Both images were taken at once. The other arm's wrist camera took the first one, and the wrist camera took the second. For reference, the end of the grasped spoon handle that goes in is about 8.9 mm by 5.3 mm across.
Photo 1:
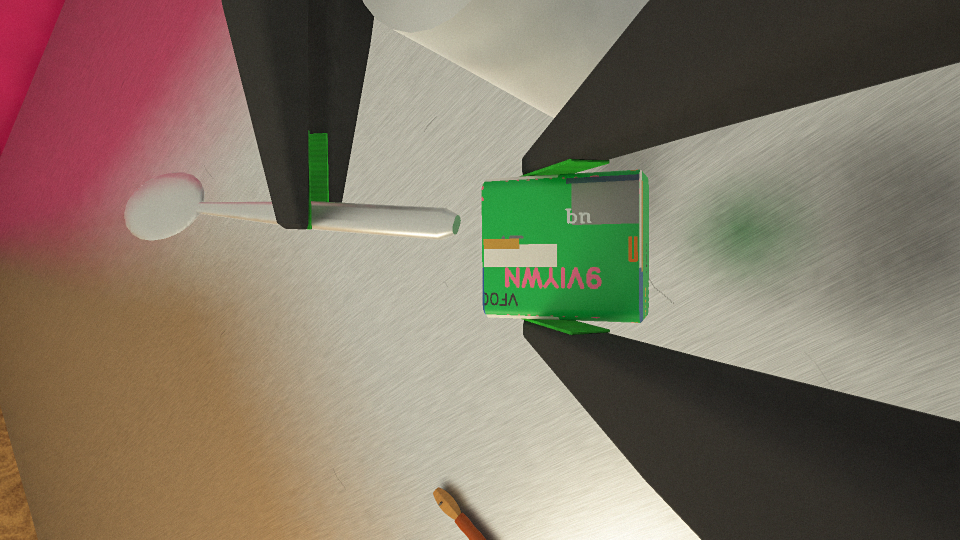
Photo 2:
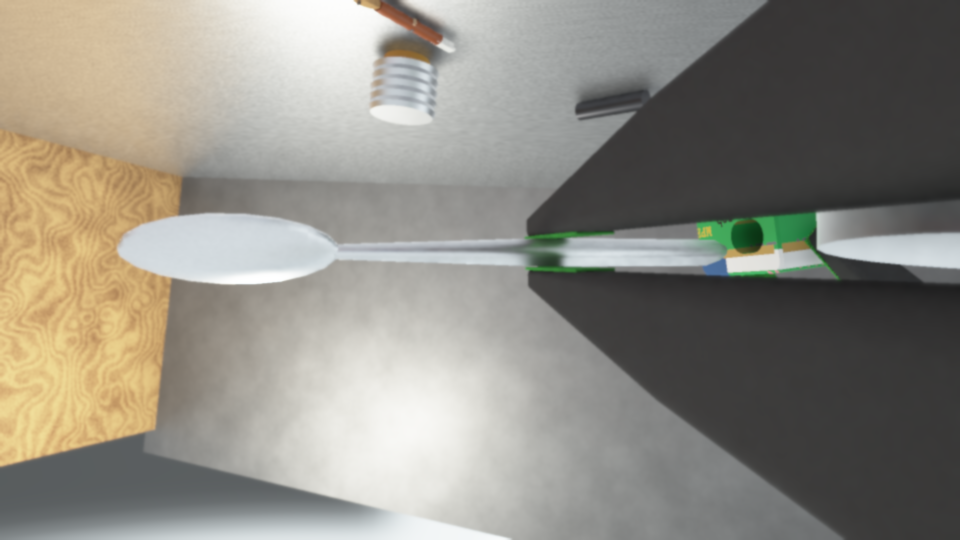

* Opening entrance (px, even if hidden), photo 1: (496, 227)
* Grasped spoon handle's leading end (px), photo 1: (456, 224)
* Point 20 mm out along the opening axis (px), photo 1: (427, 229)
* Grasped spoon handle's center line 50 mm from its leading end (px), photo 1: (314, 215)
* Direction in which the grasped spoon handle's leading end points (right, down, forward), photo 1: [0.88, 0.09, -0.47]
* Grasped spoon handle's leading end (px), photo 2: (720, 253)
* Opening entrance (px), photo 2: (746, 236)
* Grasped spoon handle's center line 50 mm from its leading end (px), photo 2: (555, 252)
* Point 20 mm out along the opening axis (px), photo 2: (683, 244)
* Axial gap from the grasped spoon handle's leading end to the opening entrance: 9.6 mm
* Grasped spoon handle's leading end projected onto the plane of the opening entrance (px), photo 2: (750, 249)
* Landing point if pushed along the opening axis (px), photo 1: (491, 223)
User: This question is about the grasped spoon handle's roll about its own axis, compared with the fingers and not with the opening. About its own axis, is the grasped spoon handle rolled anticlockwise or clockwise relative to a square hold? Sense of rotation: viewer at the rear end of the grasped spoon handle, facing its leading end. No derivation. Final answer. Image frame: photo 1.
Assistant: Anticlockwise
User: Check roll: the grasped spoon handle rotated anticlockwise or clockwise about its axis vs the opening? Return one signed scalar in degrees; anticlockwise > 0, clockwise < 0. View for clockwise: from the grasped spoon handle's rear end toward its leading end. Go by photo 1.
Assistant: 24
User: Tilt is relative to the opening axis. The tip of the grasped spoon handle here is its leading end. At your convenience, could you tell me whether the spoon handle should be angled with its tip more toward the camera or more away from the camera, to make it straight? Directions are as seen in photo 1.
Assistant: Away
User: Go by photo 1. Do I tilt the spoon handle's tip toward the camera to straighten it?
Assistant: No.
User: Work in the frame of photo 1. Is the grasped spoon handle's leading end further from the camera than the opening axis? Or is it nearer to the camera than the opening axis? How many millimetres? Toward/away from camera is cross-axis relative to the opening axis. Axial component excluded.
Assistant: Nearer, 3.6 mm
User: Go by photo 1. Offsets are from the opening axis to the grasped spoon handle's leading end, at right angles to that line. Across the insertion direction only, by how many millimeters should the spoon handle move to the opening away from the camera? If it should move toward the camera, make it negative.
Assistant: +3.6 mm
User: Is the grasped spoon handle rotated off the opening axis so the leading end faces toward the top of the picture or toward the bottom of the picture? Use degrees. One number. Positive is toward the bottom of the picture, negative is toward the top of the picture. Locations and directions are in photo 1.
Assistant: 5
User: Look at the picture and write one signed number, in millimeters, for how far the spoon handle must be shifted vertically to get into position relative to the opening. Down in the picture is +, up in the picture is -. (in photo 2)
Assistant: -3.6 mm
